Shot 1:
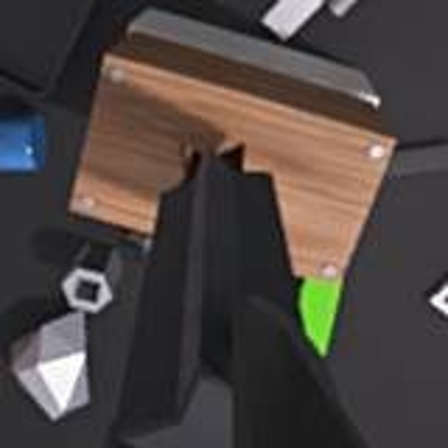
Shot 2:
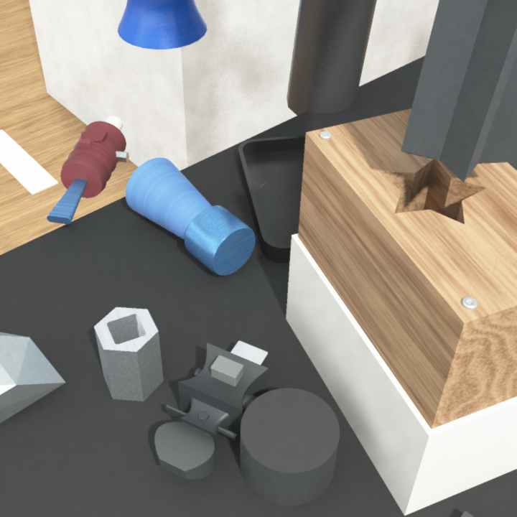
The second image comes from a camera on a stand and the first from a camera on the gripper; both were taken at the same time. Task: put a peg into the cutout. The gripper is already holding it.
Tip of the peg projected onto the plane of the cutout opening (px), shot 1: (222, 178)
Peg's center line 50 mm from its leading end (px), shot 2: (499, 5)
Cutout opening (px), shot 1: (213, 185)
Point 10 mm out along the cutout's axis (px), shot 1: (211, 195)
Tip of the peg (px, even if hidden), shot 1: (219, 197)
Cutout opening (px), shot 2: (431, 190)
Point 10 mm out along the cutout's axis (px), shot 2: (437, 166)
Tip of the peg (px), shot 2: (454, 148)
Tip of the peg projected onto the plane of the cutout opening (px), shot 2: (443, 191)

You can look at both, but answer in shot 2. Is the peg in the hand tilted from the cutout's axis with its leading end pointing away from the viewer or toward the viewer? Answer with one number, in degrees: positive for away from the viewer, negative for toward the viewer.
1
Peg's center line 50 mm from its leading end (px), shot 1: (220, 268)

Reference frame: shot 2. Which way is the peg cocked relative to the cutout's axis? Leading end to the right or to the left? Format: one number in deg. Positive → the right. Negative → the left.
-3

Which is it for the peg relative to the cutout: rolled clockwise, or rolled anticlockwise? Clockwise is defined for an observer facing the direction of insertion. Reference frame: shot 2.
Clockwise
